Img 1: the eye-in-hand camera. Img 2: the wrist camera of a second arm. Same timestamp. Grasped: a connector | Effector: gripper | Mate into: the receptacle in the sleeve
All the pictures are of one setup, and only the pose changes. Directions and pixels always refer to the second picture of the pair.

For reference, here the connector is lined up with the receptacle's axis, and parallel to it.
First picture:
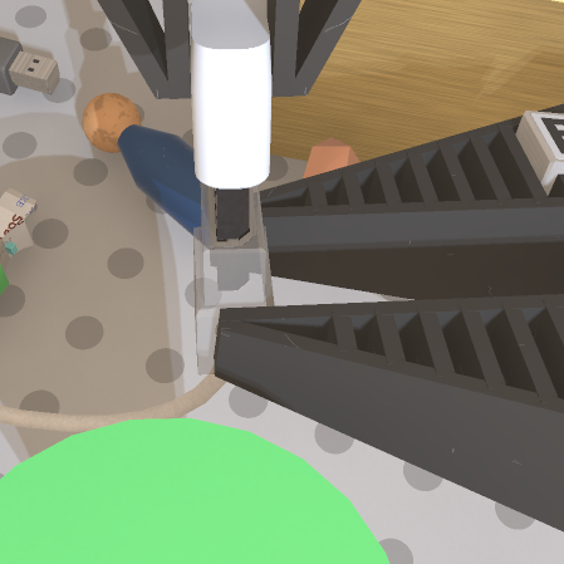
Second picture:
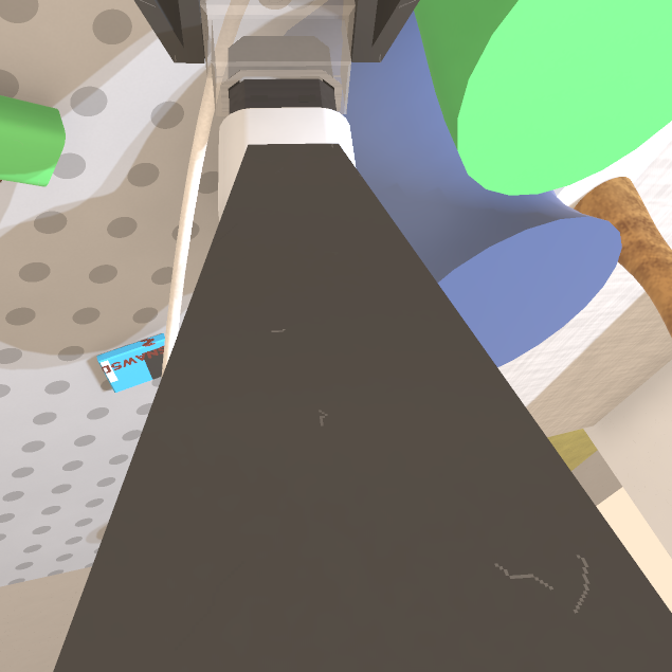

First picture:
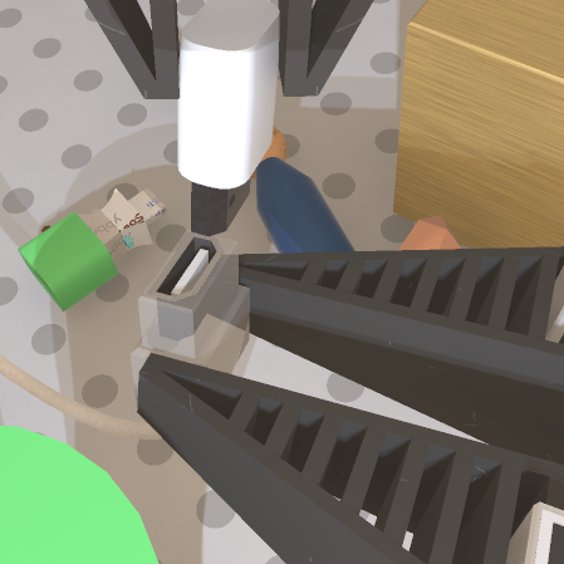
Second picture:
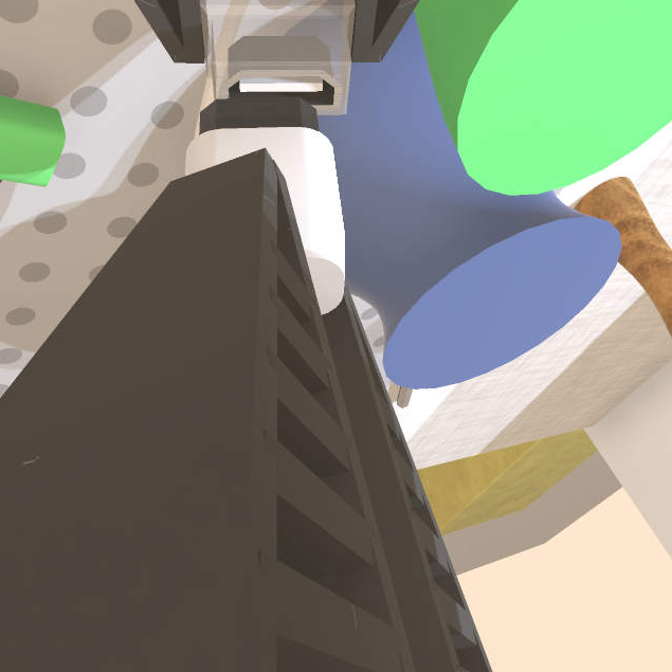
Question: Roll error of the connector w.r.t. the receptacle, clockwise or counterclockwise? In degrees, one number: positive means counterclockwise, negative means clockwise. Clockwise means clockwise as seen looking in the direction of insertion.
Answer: 1

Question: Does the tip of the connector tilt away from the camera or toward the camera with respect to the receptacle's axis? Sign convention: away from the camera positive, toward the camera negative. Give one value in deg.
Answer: 3
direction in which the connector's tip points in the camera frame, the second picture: [-0.08, -0.77, 0.63]
